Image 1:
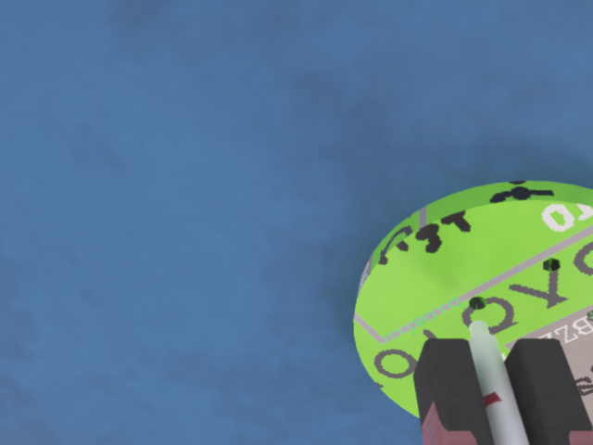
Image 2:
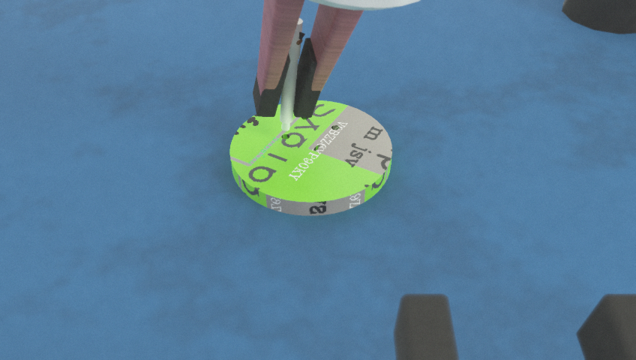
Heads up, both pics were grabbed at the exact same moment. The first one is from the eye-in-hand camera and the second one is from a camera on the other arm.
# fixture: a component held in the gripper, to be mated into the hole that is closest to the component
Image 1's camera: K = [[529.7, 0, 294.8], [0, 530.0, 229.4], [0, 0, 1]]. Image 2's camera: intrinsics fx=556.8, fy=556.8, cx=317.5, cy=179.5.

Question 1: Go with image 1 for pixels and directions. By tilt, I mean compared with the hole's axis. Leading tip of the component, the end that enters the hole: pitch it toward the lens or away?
Away

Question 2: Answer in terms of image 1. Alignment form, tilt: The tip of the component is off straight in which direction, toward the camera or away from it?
The tip is off straight by 2° toward the camera.

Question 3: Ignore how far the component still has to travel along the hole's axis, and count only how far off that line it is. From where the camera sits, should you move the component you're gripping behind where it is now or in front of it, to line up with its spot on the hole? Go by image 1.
In front

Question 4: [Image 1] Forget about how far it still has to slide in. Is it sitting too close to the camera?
No

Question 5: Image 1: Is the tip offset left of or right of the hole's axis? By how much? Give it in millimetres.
1 mm left

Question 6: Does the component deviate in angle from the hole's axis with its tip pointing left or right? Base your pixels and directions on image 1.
left
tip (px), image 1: (477,326)
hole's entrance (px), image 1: (477,303)
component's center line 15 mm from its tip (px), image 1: (493,381)
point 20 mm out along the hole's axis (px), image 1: (486,371)
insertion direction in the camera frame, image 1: [0.20, -0.54, 0.82]
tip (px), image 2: (285,128)
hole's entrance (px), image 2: (285,136)
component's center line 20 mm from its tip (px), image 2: (288,90)
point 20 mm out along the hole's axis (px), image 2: (283,100)
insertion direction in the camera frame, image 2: [0.00, 0.74, 0.67]
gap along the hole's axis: 6 mm
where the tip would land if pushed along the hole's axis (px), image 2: (286,138)
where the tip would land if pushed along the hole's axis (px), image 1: (475,308)
